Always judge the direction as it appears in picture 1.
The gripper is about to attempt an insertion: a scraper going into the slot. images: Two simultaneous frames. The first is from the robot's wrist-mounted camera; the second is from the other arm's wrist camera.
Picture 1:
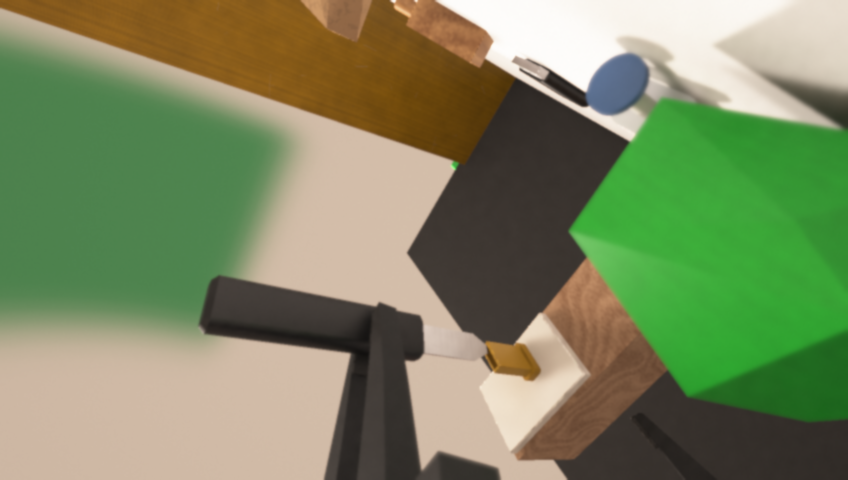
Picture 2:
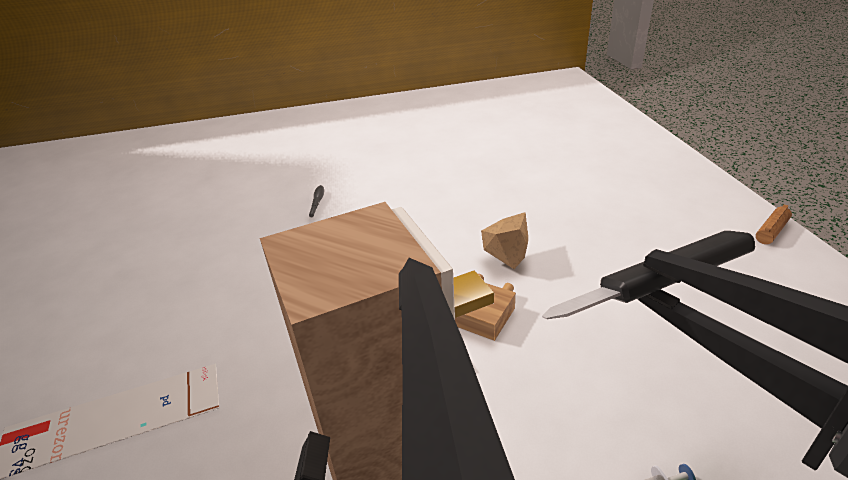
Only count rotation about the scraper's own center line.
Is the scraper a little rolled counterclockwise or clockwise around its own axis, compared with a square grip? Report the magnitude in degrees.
clockwise, 26 deg
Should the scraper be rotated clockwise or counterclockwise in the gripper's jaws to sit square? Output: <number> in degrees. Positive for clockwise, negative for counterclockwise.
-26
